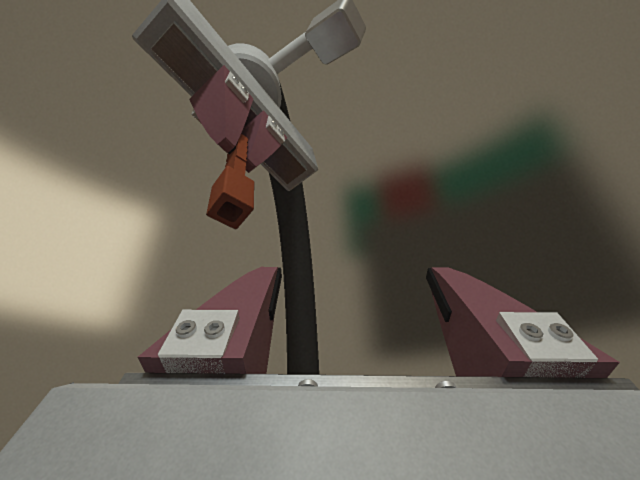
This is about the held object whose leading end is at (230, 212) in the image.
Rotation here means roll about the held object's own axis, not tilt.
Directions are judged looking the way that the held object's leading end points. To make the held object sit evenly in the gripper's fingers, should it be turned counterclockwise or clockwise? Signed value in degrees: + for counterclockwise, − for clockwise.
12
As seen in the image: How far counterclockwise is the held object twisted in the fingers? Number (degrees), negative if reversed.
12
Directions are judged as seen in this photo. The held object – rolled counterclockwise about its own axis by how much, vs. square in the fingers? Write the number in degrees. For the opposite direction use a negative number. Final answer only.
12
